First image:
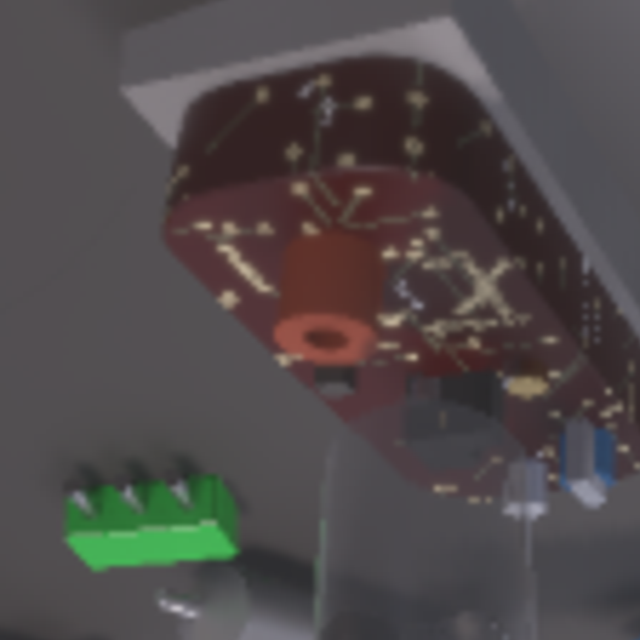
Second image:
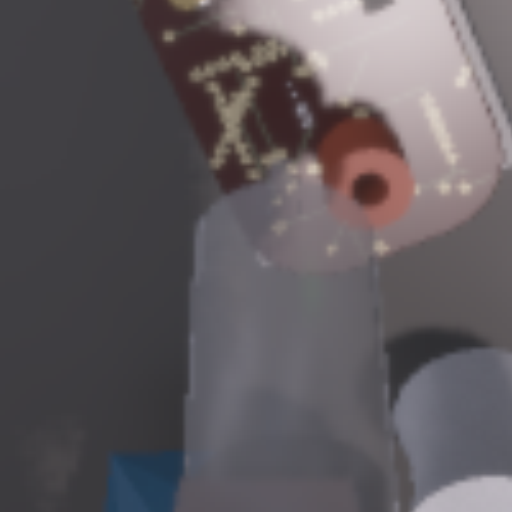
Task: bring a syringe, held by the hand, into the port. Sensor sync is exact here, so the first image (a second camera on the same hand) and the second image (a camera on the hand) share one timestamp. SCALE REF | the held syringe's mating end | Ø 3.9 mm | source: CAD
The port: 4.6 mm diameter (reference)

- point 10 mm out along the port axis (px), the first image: [318, 430]

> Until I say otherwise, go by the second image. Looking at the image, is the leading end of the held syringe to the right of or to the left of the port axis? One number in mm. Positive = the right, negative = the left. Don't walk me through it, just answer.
-9

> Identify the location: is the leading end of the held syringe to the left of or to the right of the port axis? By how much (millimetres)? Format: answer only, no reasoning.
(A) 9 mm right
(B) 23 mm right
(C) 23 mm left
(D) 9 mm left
D
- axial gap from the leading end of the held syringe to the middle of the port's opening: 3 mm

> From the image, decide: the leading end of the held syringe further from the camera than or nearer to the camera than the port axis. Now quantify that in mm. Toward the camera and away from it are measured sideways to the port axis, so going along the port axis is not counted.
6 mm nearer

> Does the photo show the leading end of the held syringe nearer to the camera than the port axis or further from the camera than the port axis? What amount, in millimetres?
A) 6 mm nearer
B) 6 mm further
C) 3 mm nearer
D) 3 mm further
A
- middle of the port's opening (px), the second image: [369, 190]
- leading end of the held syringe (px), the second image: [283, 167]

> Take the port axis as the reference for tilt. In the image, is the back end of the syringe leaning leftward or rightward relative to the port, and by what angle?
Leftward, 6°
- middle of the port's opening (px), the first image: [326, 339]
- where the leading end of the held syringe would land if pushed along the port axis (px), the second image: [282, 158]

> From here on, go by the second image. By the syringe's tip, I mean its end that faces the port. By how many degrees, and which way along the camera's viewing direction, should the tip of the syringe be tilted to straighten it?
19° away from the camera

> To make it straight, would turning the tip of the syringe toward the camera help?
No
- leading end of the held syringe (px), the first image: [427, 387]
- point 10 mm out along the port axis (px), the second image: [380, 229]
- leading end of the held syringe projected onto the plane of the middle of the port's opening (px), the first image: [428, 364]

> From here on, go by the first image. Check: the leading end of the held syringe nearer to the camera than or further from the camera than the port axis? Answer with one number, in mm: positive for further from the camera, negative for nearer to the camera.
4

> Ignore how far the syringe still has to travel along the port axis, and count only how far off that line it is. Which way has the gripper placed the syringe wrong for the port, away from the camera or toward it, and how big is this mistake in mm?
Away from the camera, 4 mm.
